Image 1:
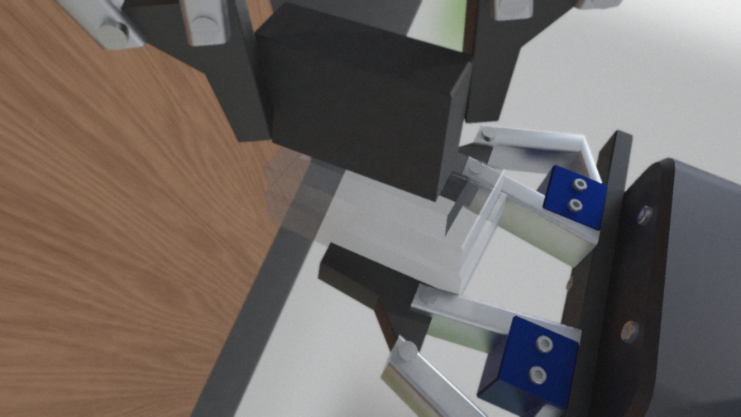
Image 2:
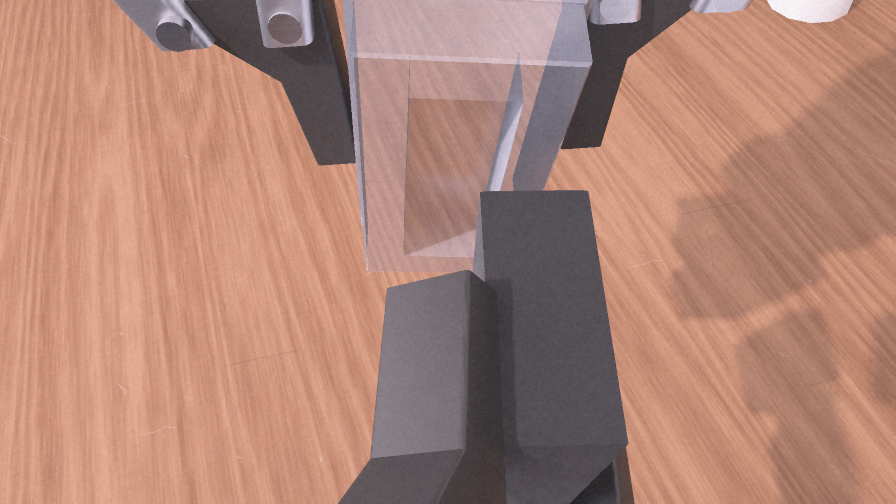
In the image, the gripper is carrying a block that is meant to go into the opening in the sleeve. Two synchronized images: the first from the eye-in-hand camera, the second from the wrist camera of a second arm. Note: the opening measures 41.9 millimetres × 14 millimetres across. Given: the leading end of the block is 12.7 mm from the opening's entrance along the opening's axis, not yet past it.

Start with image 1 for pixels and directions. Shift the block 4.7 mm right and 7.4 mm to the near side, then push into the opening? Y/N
No. That move goes the wrong way. Swing the block's rear end 2° left, pivoting on its leading end. Roll it 4° clockwise, as seen from its rear end. Move the block 4.7 mm right and 7.4 mm to the far side. Then guide it straight in.

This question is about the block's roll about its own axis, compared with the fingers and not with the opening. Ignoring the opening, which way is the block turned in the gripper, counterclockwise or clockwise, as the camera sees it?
It's turned clockwise in the gripper.
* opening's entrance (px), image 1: [382, 167]
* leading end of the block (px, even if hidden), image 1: [362, 154]
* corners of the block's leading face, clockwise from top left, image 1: [300, 112], [452, 165], [433, 201], [275, 143]
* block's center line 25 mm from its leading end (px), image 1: [361, 65]
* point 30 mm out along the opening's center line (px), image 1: [380, 70]
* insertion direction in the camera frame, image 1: [0.04, 0.62, 0.78]
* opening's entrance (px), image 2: [452, 193]
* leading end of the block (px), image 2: [516, 271]
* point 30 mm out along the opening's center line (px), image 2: [457, 390]
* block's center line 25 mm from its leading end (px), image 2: [531, 449]
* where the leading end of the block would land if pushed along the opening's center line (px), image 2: [510, 195]
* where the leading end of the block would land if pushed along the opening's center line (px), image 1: [365, 190]

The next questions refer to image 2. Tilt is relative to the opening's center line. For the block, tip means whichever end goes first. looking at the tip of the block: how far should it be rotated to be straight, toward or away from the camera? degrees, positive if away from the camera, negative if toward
-3°

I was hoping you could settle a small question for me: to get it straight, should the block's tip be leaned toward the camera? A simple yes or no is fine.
Yes
